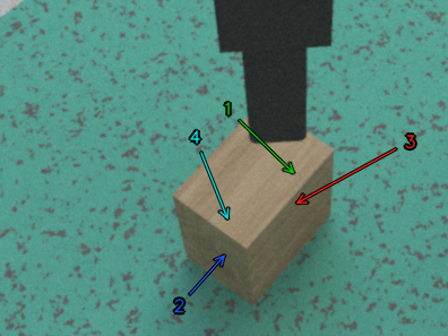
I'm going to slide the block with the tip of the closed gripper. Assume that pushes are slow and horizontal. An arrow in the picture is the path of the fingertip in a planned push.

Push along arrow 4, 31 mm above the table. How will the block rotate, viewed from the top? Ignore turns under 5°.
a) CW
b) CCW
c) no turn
b
